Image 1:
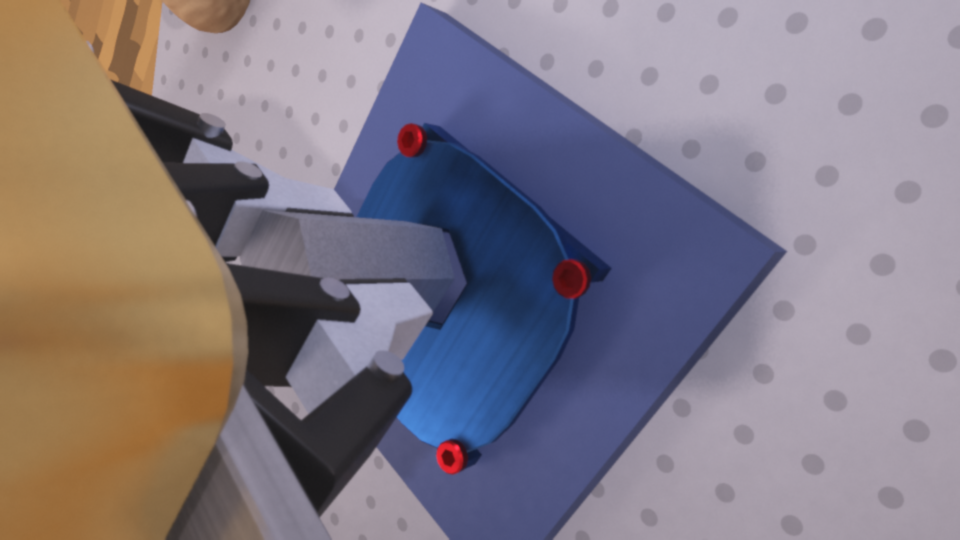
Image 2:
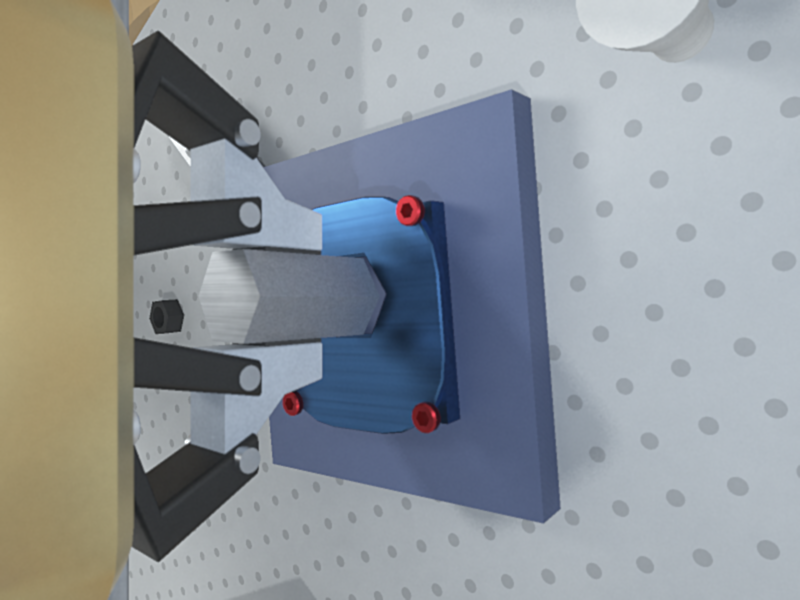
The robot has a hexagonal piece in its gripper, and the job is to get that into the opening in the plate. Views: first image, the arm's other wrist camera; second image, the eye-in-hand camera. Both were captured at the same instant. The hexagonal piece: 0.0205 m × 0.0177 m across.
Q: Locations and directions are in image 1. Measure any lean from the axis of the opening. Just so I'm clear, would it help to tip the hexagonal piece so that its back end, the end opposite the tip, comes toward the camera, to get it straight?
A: Yes

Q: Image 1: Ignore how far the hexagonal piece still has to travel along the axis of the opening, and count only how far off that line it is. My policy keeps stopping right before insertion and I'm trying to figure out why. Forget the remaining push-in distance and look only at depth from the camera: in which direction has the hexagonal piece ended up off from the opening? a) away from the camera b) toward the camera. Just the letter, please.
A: b

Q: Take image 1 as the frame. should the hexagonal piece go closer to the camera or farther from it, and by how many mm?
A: farther from the camera, 1.2 mm

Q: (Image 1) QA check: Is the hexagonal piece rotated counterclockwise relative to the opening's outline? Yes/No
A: No

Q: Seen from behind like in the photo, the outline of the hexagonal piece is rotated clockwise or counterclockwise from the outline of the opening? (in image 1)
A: clockwise

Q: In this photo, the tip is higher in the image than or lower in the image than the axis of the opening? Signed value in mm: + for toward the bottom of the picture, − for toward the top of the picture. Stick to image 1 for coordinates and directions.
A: -1.5

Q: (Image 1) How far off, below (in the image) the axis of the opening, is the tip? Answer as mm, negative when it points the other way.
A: -1.5

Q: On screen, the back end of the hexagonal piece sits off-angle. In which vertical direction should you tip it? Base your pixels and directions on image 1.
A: Down

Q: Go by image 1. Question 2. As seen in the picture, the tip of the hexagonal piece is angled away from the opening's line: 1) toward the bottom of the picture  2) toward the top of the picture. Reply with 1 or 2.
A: 1

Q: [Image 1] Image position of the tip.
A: (417, 268)

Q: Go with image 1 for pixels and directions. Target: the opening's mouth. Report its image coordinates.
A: (422, 275)

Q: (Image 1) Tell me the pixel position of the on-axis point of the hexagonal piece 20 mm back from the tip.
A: (337, 268)

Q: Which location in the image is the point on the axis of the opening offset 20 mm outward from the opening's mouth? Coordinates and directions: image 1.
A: (349, 280)

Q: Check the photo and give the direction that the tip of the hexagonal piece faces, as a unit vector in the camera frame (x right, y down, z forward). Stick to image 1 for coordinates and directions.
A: [0.63, 0.00, 0.77]

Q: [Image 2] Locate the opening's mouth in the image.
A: (350, 296)

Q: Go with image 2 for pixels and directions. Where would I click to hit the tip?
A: (347, 296)

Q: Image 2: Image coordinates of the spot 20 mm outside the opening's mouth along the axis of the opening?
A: (285, 302)

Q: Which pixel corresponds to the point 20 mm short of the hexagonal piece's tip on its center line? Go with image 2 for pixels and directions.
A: (280, 296)

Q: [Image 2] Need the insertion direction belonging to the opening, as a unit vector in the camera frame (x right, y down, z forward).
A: [0.63, -0.06, 0.77]

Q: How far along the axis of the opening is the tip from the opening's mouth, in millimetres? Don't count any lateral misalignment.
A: 2.8 mm

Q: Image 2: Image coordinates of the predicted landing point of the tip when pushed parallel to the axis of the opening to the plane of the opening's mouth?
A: (355, 295)

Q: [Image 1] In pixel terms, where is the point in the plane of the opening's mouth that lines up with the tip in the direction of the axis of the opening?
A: (426, 268)
